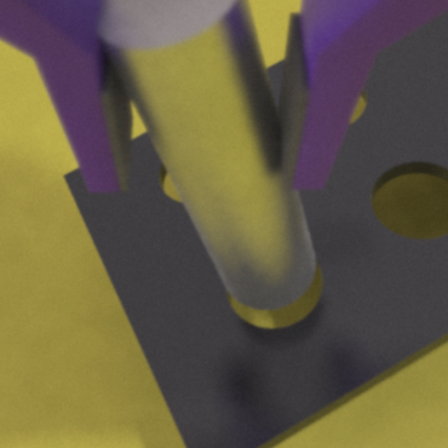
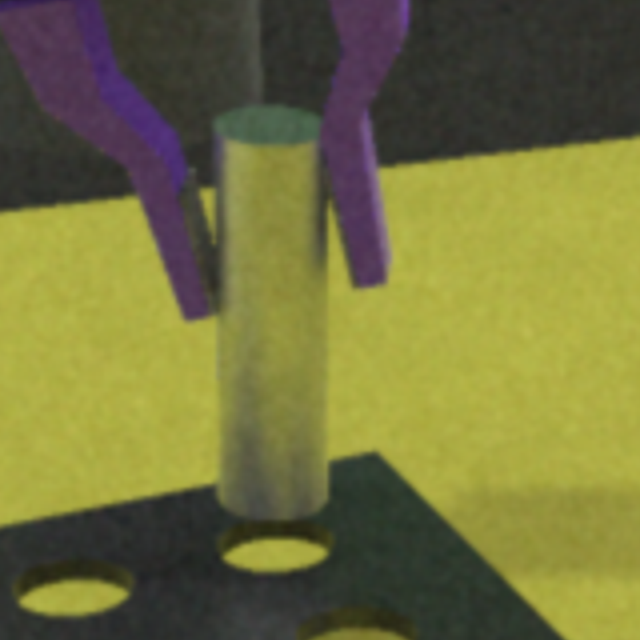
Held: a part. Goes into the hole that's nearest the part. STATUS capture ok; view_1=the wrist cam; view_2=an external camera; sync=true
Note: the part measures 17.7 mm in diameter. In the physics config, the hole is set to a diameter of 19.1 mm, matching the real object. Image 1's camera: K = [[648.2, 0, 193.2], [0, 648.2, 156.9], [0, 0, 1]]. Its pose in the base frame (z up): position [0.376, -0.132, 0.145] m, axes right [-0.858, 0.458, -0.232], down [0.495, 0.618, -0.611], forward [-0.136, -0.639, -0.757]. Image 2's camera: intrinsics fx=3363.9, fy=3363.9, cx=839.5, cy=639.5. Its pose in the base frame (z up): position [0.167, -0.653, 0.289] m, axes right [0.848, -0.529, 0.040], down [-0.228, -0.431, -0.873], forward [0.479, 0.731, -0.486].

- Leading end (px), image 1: [268, 265]
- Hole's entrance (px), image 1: [273, 282]
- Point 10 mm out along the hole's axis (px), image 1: [266, 257]
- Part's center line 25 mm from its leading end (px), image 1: [239, 190]
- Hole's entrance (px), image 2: [275, 543]
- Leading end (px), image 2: [273, 495]
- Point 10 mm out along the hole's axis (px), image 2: [272, 489]
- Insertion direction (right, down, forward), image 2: [-0.04, 0.87, 0.49]
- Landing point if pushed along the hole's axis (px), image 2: [275, 540]
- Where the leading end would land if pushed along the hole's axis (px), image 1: [274, 286]
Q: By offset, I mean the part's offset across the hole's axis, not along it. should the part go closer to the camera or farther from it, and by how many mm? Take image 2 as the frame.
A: closer to the camera, 0.9 mm
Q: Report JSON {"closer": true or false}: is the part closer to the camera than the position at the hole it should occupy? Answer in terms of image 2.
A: {"closer": false}
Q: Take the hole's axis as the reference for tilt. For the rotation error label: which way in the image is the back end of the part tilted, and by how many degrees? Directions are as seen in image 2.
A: Right, 2°
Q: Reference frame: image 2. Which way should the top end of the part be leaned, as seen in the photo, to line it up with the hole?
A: Left
